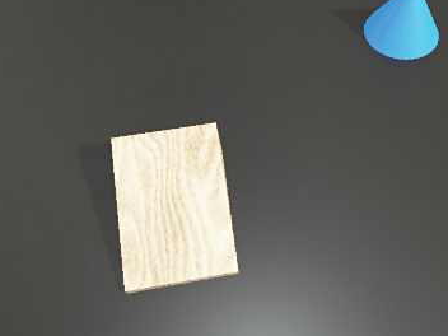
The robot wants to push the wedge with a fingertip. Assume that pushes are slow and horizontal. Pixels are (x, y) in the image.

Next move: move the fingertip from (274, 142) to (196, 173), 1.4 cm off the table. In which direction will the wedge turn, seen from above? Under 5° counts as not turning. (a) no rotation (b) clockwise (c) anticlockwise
a
